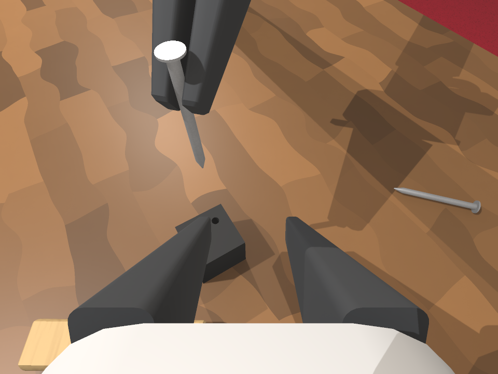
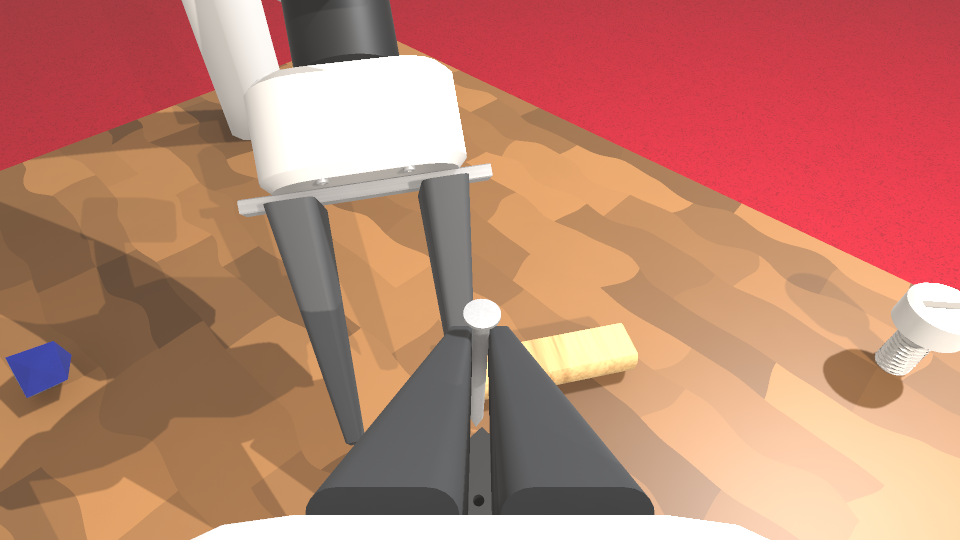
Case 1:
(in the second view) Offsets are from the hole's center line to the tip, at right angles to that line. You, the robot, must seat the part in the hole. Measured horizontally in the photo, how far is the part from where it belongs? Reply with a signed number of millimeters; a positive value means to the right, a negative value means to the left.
-0.8 mm

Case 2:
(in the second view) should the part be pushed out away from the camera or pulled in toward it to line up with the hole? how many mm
pulled in toward the camera, 2.6 mm

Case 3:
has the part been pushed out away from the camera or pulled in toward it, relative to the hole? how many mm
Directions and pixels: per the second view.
pushed out away from the camera, 2.6 mm

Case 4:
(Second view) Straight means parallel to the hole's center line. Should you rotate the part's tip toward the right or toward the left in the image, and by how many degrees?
Toward the right, 2°
